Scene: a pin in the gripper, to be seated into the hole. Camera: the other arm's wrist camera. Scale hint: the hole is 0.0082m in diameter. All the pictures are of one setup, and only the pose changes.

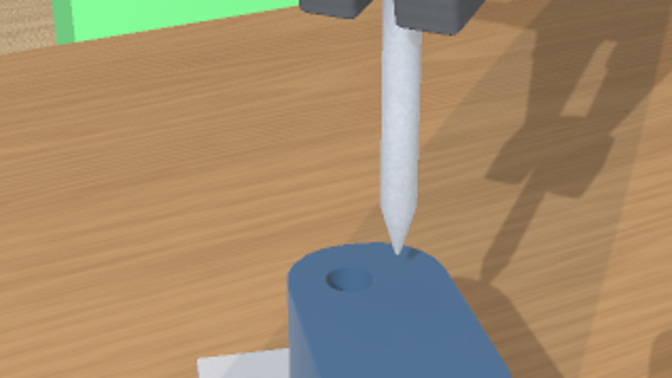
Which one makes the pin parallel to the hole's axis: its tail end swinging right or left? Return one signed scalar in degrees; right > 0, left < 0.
0.0

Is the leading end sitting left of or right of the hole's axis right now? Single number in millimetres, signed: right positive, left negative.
8.0

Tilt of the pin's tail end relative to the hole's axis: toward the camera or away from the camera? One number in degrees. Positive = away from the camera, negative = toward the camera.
0.0

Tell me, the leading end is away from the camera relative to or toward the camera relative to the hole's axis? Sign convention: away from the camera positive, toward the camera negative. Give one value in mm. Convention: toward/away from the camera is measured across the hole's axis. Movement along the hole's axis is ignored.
1.3
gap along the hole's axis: 4.5 mm

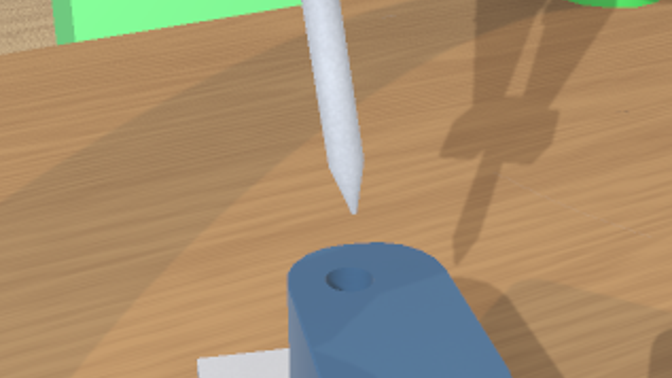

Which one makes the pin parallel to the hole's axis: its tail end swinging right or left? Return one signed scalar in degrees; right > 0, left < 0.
8.4

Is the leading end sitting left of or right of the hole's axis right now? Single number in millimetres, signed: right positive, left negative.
0.8

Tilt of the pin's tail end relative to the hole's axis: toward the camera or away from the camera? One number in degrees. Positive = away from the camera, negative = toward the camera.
5.3

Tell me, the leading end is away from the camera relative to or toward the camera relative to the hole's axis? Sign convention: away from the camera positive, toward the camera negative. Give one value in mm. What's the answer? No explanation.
4.8
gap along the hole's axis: 10.1 mm

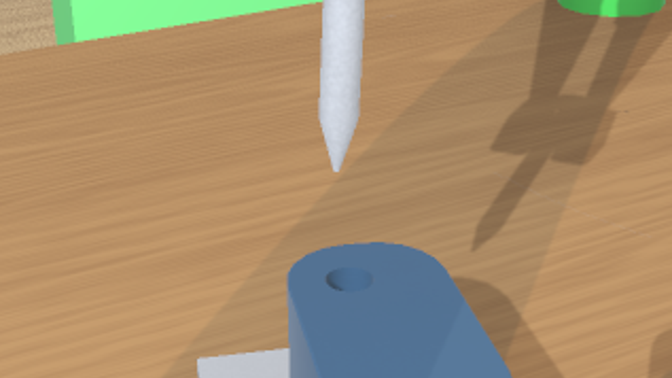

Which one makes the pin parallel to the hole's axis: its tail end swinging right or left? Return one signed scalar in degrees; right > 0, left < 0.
-2.7

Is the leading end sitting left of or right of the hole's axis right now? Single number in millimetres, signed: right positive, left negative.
-2.0

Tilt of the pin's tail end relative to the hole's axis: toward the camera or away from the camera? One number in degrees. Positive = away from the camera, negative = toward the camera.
-2.3

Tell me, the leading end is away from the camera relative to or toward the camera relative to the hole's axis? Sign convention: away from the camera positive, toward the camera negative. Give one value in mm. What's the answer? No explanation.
-7.7
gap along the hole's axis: 23.5 mm
